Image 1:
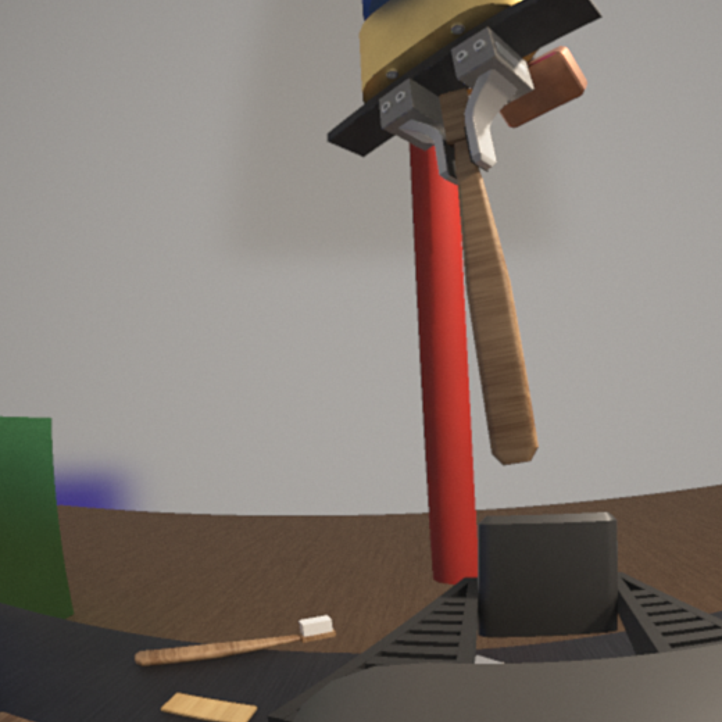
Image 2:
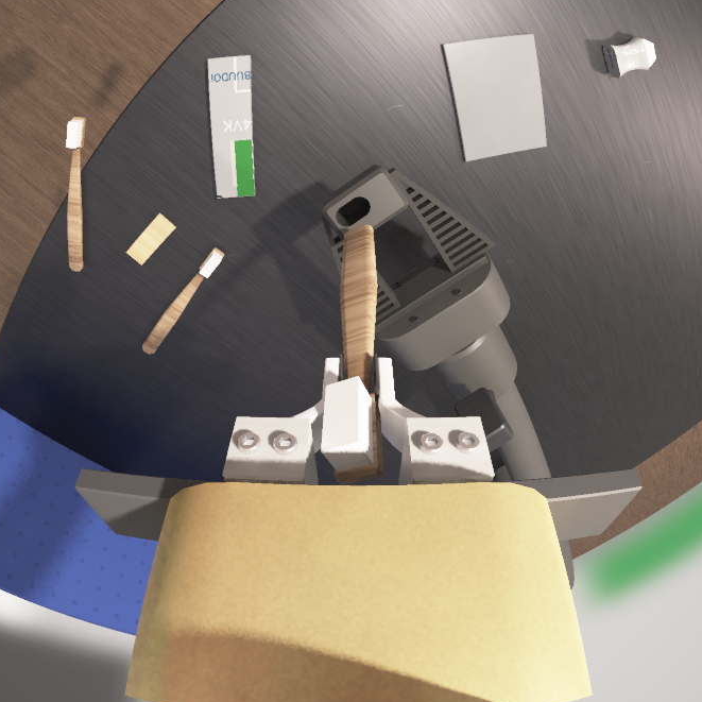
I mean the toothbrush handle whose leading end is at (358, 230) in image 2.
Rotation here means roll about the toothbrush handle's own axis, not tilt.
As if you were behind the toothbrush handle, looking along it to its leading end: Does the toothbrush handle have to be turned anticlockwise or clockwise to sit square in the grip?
clockwise
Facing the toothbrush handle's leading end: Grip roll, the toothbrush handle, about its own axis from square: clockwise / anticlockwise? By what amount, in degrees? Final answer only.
23 degrees clockwise
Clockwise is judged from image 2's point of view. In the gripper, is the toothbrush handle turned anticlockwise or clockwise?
anticlockwise
